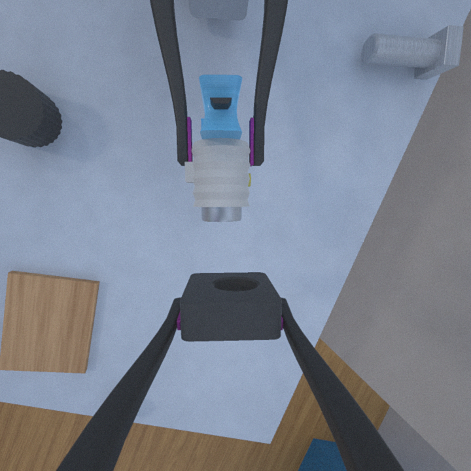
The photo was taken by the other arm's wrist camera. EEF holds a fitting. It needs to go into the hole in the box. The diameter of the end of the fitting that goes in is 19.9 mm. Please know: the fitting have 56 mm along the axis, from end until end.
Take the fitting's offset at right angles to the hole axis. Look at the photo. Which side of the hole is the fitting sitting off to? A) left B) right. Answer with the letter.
A
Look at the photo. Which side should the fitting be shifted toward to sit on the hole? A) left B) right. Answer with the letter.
B
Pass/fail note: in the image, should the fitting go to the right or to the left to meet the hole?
To the right
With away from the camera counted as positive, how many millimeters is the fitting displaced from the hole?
7.8 mm
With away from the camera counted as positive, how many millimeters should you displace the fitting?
-7.8 mm
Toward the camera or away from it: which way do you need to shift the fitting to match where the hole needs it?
Toward
